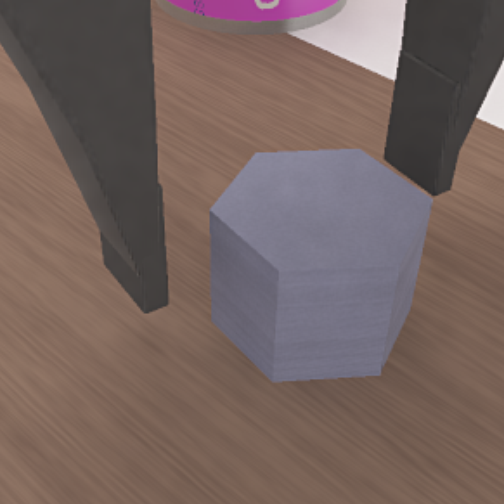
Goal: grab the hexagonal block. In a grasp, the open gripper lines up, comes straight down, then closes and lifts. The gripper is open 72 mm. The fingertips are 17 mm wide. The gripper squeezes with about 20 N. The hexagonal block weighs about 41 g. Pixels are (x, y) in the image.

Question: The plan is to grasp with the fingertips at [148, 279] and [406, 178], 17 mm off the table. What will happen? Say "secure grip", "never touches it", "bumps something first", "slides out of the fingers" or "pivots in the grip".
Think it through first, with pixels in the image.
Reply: Way in: clear.
The fingers overlap it by 15 mm from their tips.
Width at the pads: 40 mm
Once gripped, the pads press on it head-on.
Weight: about 41 g
Center of mass: [316, 262], 14 mm horizontally from the middle of where it's gripped
The pads can hold that.
Answer: secure grip
